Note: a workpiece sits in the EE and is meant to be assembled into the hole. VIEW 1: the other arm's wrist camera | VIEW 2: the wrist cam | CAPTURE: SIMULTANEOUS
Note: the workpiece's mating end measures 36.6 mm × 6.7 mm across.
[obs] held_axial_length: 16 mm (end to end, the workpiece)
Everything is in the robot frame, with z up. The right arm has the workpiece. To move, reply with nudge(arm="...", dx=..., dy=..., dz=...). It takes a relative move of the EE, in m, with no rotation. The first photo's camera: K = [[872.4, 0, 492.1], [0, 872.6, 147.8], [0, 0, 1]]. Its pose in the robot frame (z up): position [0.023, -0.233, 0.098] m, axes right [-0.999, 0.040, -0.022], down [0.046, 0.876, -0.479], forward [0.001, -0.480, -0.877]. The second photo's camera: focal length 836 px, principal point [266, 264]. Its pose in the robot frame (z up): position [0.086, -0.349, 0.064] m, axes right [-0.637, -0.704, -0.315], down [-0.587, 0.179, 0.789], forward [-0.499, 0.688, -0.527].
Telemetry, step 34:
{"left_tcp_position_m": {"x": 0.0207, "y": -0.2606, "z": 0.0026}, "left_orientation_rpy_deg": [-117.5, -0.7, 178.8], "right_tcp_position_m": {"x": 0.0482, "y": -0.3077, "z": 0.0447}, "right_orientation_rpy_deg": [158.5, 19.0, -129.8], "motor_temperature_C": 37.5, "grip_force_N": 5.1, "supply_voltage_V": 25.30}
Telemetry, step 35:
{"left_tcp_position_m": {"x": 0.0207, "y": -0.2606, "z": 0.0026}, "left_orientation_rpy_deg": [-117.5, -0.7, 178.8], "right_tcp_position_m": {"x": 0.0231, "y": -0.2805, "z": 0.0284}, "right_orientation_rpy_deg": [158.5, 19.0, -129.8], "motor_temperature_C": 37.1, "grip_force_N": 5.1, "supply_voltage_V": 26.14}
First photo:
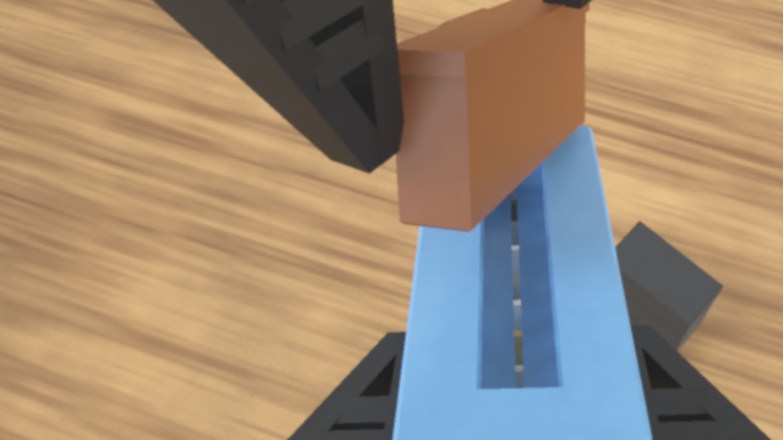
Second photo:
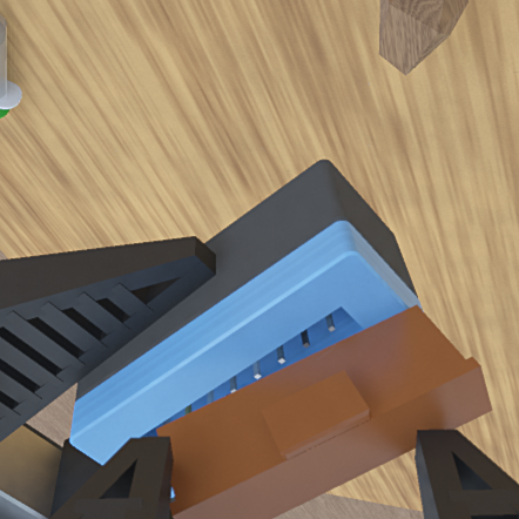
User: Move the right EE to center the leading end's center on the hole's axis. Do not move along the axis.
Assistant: nudge(arm="right", dx=-0.0003, dy=0.0070, dz=0.0042)
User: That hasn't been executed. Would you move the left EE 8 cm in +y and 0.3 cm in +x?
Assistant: nudge(arm="left", dx=0.0030, dy=0.0800, dz=0.0000)
